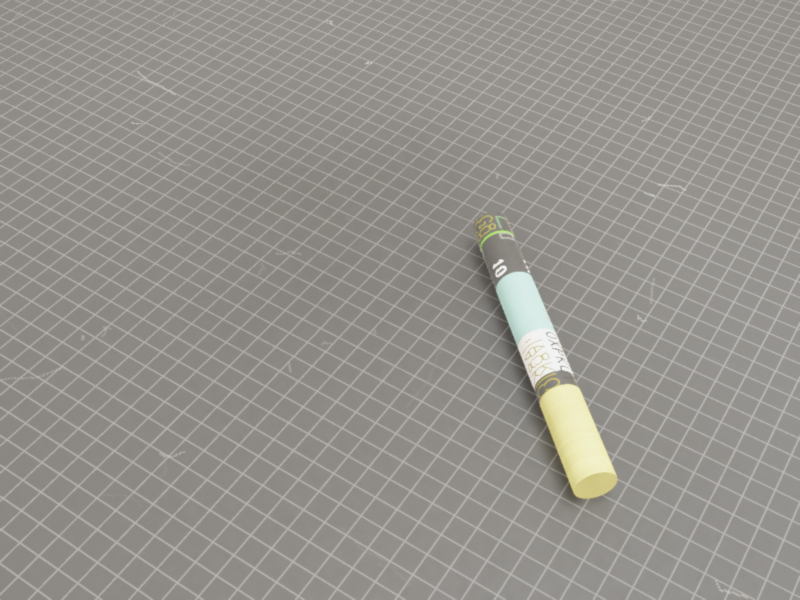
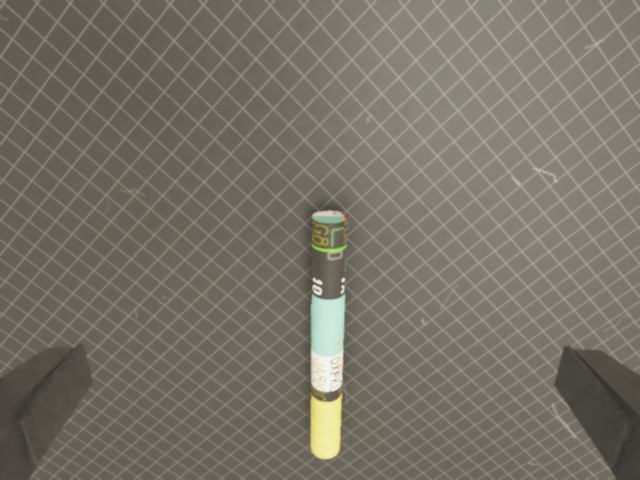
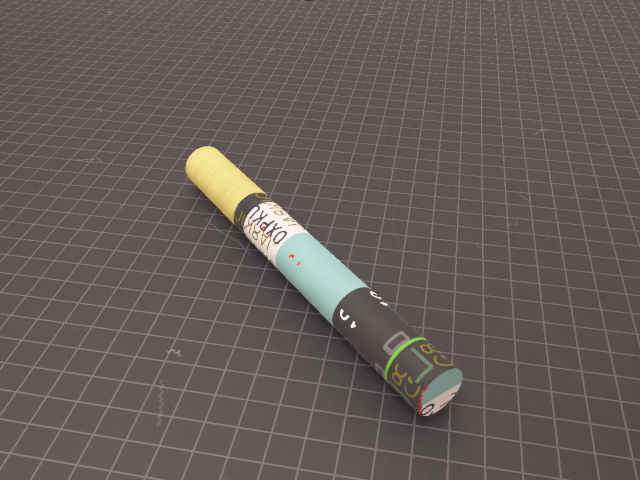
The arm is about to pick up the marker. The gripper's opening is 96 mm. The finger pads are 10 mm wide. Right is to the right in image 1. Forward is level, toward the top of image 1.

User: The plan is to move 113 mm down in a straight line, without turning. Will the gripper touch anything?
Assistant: No.
